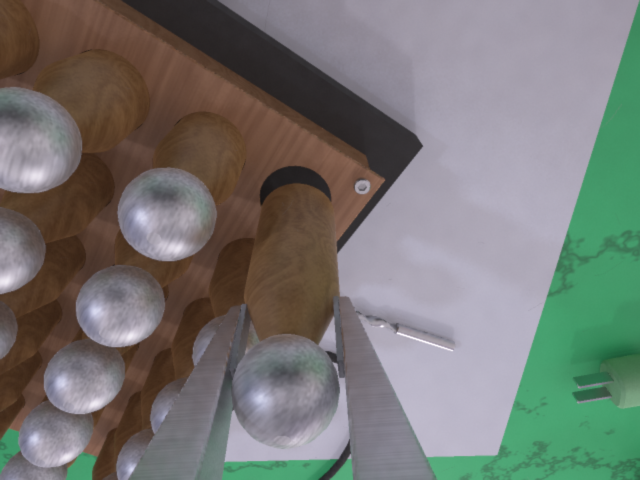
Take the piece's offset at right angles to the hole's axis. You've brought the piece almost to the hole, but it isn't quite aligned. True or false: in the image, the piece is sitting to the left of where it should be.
False
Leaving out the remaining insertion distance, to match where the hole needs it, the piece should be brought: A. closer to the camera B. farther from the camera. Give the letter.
A
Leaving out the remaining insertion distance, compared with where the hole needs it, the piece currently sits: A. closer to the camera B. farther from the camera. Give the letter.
B
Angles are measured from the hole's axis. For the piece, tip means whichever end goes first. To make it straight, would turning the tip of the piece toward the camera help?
No
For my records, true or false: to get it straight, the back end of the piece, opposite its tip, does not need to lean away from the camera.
True
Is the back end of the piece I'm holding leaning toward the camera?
No.
